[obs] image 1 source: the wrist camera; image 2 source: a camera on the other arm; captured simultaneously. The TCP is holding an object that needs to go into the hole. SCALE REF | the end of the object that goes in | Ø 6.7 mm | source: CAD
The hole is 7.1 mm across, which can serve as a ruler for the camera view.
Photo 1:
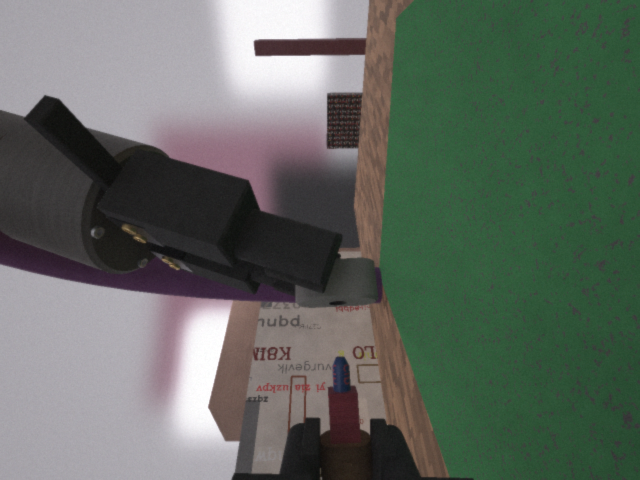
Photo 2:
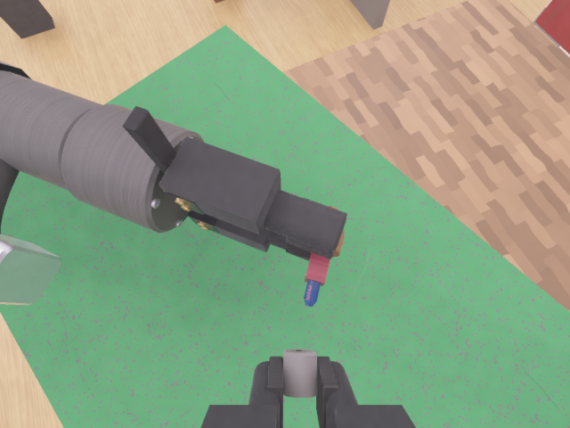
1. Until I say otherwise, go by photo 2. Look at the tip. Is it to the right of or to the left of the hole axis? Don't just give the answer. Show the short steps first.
Tip at (308, 306), hole at (299, 350)
Gap along the axis ≈ 19.9 mm
Pushed straight in, it lands at (310, 350)
Its miss has a component of 11.1 px right
Scale that way ≈ 2.15 px/mm
Offset = 11.1 / 2.15 = 5.2 mm
Answer: right
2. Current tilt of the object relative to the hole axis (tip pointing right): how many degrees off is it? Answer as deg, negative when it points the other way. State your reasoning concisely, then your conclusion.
Tip at (308, 306)
20 mm back along its center line: (317, 266)
If it were straight, that would be at (307, 265)
The difference has a component of 10.2 px right
At about 1.95 px/mm, that's 10.2 / 1.95 = 5.2 mm
Its rear end leans asin(5.2 / 20) = 15° that way, so its tip points left
Answer: -15
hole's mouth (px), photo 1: (337, 303)
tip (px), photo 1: (340, 357)
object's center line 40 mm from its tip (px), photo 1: (346, 470)
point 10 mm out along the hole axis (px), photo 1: (339, 328)
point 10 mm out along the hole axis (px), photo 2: (298, 327)
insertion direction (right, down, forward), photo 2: [0.00, 0.93, -0.36]
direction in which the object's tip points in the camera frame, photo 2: [-0.26, 0.90, -0.35]
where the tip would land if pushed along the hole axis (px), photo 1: (336, 306)
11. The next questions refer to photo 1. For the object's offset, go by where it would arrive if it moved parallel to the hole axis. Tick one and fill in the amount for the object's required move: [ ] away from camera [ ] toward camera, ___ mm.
Toward camera, 5.1 mm
